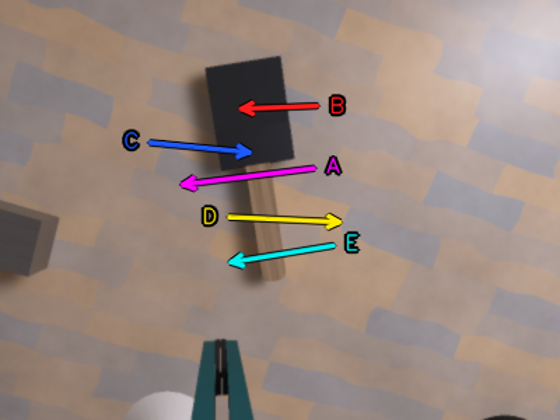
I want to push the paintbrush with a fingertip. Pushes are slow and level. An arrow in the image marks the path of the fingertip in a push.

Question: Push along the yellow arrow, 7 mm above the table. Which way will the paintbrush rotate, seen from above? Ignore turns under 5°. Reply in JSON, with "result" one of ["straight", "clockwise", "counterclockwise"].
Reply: {"result": "counterclockwise"}
